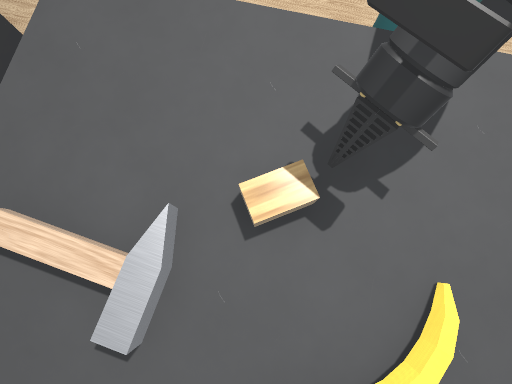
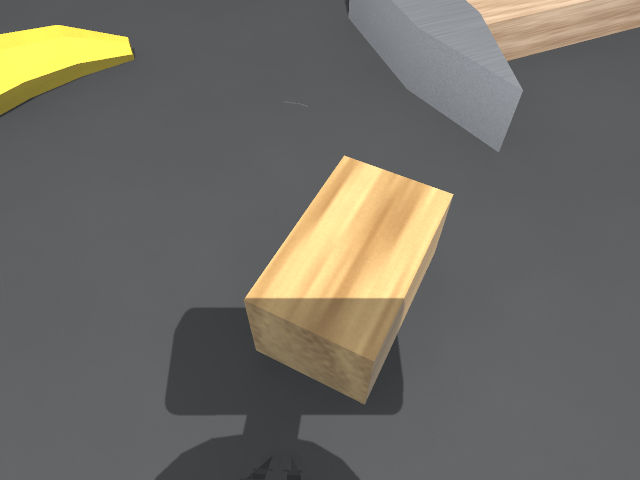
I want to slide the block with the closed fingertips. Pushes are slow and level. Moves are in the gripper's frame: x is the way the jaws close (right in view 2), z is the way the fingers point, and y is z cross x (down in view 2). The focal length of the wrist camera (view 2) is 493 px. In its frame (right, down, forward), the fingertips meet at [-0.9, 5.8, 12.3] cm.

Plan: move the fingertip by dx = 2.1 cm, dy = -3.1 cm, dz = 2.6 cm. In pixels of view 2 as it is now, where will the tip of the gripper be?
[365, 329]

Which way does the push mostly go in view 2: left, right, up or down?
up

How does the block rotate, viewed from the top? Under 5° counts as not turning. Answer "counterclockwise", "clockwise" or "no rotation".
counterclockwise

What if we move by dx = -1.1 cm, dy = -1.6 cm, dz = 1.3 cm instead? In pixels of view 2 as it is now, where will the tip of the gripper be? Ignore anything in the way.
[250, 392]
